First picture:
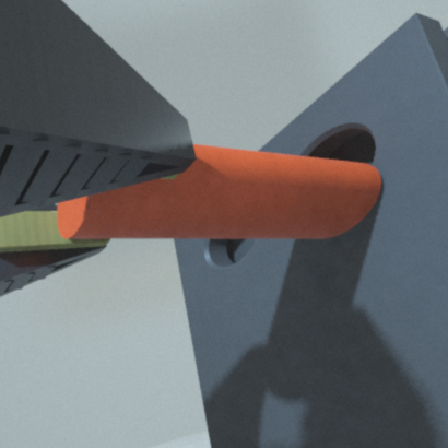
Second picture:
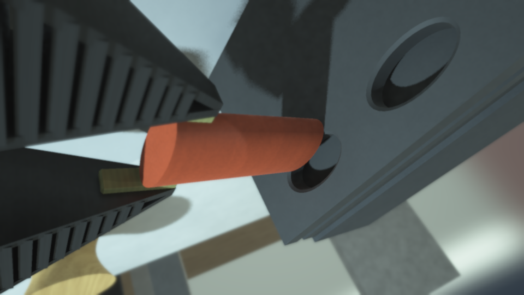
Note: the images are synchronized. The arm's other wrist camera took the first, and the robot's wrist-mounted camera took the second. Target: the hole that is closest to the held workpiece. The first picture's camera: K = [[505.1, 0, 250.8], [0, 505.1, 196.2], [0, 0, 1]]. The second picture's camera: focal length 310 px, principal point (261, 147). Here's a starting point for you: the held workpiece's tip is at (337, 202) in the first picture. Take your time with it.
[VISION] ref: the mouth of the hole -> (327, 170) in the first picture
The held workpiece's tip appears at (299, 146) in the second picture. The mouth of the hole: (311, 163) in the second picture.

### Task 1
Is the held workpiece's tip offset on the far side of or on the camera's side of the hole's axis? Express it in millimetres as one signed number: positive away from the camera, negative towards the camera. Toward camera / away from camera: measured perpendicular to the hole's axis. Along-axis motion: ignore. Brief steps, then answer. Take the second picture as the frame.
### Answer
The second picture: tip at (299, 146), hole at (311, 163)
The first picture: tip at (337, 202), hole at (327, 170)
Let g be the gap along the axis, d the offset away from the second picture's camera, and s the offset downward in the second picture
s ≈ -6.0 mm
In the second picture it looks 4.1 mm out along the axis: 0.65 g + 0.76 d + 0.03 s = 4.1
In the first picture it looks -2.6 mm out along the axis: 0.72 g - 0.69 d - 0.08 s = -2.6
Solving: g = 0.6 mm, d = 5.1 mm
Answer: 5.1
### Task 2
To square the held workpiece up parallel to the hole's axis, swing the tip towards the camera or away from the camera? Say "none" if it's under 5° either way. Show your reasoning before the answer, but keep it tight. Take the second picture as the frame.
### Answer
If it were straight, the held workpiece would be seen about 43° from end-on
It's seen about 40° from end-on
Its back end leans 43 - 40 = 3° towards the camera, so its tip points away from the camera
Answer: none
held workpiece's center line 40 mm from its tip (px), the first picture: (156, 193)
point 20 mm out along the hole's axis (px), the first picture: (251, 164)
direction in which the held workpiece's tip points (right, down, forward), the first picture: [0.84, 0.05, 0.54]
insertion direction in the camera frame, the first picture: [0.82, 0.02, 0.58]
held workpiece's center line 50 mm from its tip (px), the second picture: (167, 150)
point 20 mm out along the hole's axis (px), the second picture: (268, 165)
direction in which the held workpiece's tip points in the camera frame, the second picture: [0.73, -0.02, 0.68]
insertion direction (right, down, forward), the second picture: [0.77, -0.01, 0.64]
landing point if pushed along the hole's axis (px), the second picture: (300, 146)
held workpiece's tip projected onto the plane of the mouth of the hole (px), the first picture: (339, 202)
